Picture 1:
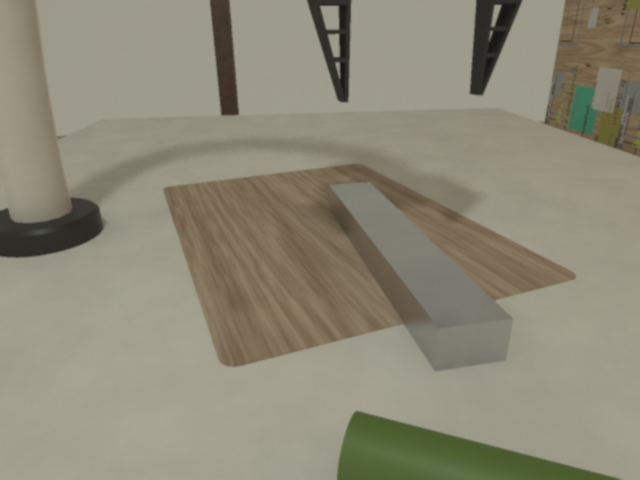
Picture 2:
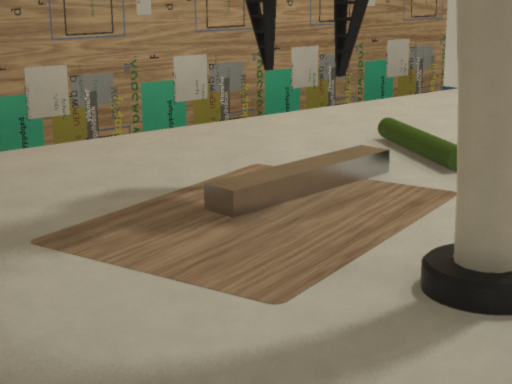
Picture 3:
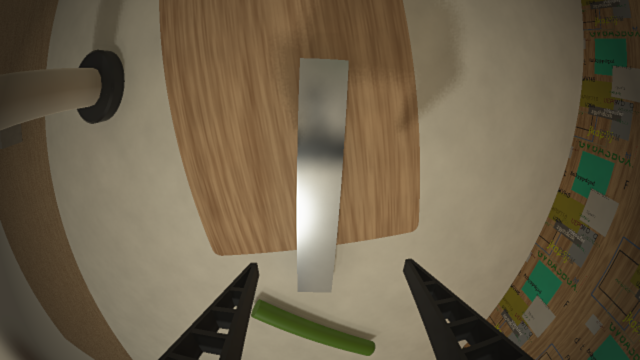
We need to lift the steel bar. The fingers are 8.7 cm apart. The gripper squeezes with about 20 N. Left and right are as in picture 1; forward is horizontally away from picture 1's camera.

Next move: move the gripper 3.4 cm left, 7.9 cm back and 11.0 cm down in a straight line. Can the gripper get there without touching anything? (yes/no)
no
